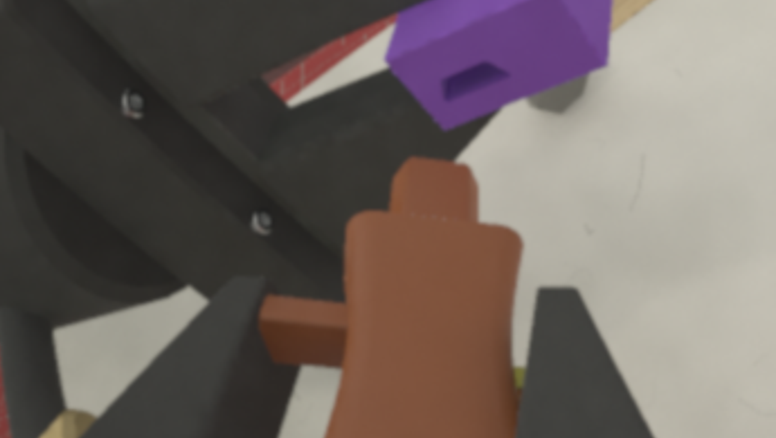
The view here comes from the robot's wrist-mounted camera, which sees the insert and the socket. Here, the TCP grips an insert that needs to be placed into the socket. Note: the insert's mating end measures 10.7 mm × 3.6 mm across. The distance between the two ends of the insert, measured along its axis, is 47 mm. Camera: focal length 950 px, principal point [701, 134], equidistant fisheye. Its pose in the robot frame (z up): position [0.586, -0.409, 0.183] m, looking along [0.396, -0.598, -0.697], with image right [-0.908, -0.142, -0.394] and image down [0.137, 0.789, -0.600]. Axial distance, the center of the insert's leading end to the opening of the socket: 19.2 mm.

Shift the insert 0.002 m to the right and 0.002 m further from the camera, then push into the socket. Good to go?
Not yet. Swing the insert's tail end 5° to the left and 11° further from the camera, pivoting on its tip. Twist it 41° anticlockwise, as seen from its tail end. Then make that move, and slide it straight in.
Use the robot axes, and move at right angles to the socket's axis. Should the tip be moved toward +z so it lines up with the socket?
no
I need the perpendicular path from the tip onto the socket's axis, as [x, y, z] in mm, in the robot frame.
[-0.1, 0.1, -2.4]
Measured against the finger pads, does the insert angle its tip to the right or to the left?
left
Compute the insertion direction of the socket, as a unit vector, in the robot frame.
[0.21, -0.98, -0.06]
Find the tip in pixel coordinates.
[437, 171]
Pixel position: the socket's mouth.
[470, 80]
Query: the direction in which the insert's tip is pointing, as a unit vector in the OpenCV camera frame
[-0.18, -0.57, 0.80]
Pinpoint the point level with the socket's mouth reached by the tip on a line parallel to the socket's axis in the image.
[461, 68]
